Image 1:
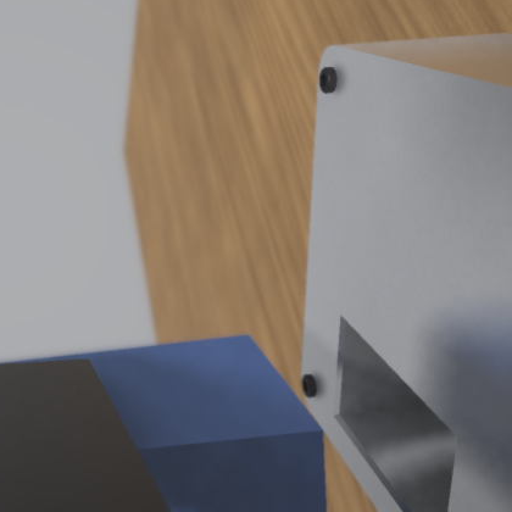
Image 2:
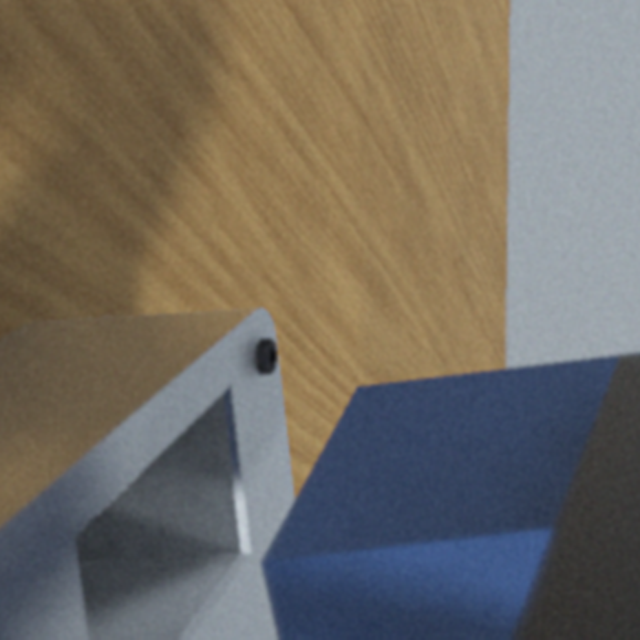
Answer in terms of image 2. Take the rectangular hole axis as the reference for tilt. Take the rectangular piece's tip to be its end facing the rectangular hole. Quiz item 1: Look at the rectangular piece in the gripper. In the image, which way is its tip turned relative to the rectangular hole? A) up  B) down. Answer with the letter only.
B
